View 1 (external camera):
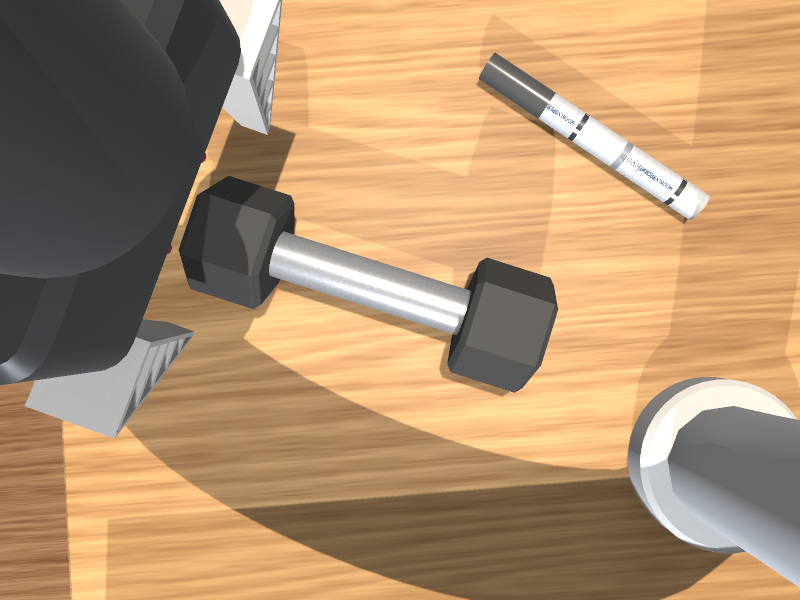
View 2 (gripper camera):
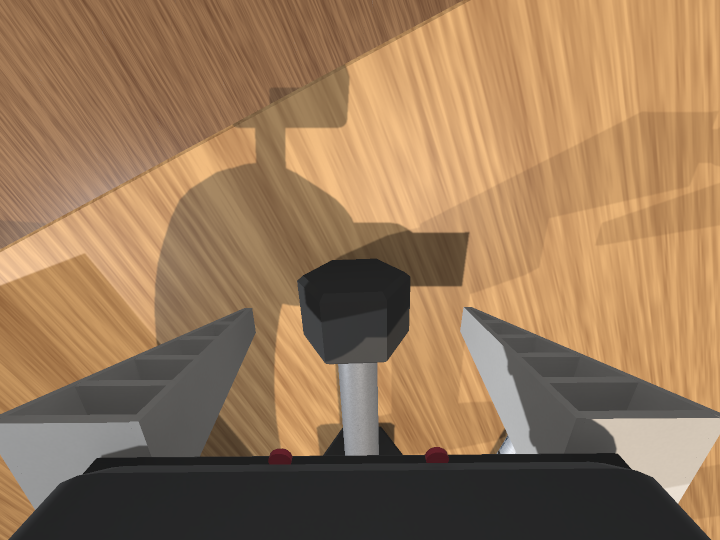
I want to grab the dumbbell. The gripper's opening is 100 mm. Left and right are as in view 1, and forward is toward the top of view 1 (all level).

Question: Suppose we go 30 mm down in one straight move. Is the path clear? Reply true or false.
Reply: true
